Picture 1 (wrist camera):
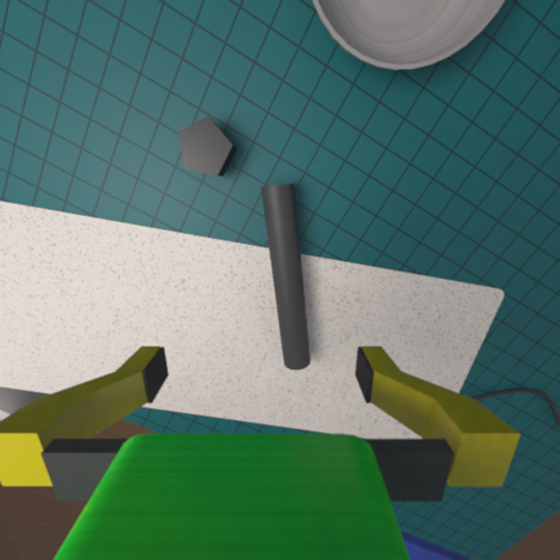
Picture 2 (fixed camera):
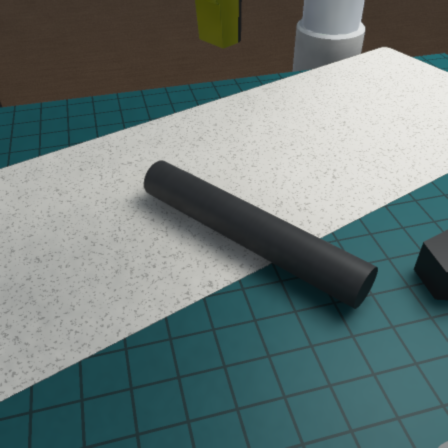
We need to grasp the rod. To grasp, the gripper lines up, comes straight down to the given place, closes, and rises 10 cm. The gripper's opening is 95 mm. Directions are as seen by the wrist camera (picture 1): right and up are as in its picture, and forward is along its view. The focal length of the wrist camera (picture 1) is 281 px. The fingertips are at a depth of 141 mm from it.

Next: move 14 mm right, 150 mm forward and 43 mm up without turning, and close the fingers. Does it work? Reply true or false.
true
